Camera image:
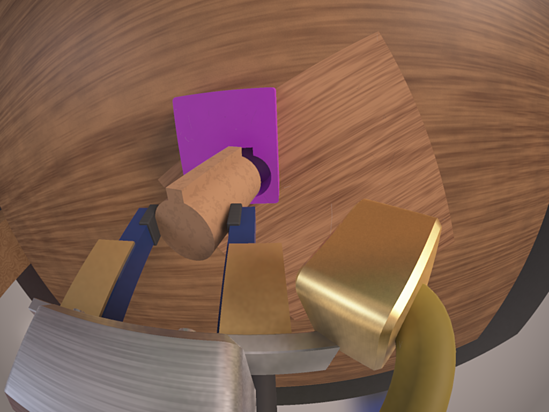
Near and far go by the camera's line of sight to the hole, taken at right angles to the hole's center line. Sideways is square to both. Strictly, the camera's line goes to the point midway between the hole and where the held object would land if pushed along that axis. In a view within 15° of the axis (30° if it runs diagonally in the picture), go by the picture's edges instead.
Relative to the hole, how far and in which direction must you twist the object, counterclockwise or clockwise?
Twist it 3° counterclockwise.
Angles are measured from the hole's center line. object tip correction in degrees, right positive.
-13
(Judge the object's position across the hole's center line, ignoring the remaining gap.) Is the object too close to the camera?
Yes.
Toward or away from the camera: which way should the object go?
Away from the camera
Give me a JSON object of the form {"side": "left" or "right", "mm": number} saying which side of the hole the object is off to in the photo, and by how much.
{"side": "left", "mm": 7.3}
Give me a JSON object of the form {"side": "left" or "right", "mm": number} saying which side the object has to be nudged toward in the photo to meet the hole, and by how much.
{"side": "right", "mm": 7.3}
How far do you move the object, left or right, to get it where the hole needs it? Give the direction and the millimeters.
7.3 mm right
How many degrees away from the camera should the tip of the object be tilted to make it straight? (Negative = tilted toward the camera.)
7°
